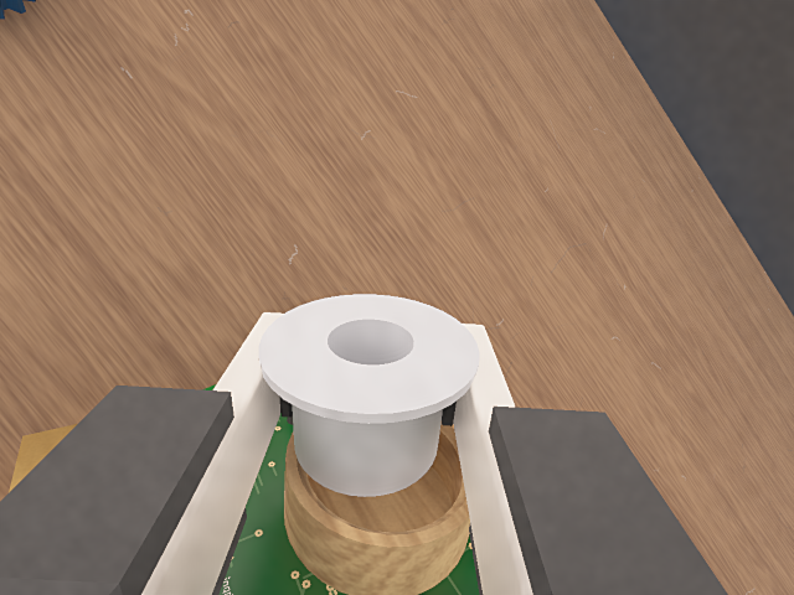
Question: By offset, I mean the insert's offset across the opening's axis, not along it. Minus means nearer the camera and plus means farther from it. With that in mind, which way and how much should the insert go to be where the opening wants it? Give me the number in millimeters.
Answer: -1.7 mm
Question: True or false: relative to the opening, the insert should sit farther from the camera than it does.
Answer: False
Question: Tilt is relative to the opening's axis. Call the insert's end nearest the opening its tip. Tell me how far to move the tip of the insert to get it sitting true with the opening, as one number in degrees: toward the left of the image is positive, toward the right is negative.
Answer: 3.7°
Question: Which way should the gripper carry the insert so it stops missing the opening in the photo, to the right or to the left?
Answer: It should carry it to the right.
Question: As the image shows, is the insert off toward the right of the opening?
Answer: No
